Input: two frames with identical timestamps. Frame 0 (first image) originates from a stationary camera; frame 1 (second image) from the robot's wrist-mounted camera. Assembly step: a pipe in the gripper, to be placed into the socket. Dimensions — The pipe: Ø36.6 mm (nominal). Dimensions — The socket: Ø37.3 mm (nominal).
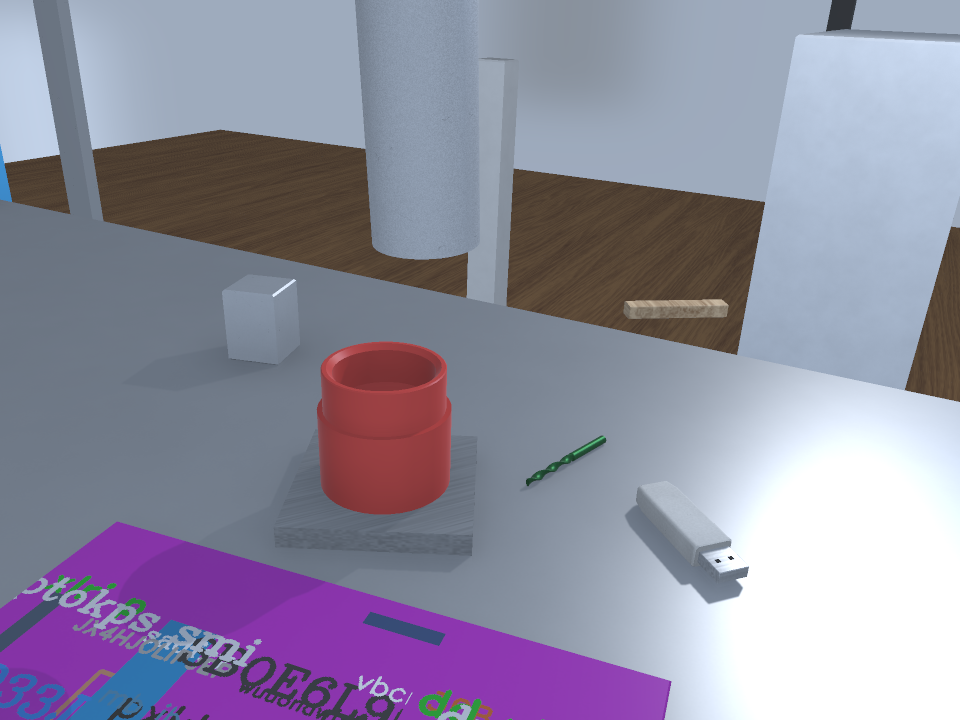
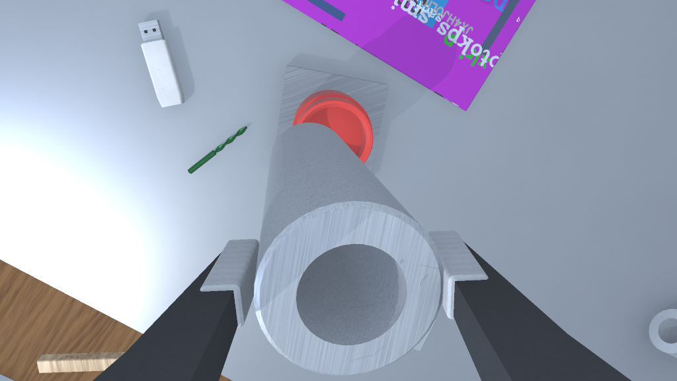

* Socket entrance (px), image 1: (384, 365)
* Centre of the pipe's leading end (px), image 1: (426, 241)
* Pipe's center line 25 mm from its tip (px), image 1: (423, 167)
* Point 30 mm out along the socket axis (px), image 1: (383, 286)
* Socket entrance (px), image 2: (334, 140)
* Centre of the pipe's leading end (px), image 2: (309, 161)
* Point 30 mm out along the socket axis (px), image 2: (338, 151)
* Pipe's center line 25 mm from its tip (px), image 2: (313, 173)
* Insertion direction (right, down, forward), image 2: [-0.08, -0.30, 0.95]
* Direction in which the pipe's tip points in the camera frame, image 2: [-0.13, -0.26, 0.96]
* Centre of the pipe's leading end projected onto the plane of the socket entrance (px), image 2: (308, 142)
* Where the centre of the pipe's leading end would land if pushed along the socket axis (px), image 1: (425, 362)

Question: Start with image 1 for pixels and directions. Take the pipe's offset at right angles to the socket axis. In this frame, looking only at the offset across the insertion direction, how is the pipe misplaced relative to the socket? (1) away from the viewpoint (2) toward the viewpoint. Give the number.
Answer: 1

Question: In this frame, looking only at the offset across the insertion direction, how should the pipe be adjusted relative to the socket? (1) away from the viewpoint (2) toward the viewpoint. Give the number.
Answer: 2

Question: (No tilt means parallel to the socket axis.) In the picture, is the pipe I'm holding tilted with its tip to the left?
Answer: No

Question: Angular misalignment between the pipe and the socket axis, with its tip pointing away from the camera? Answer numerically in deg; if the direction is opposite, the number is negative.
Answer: 2

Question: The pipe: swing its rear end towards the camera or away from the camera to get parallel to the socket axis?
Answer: Away
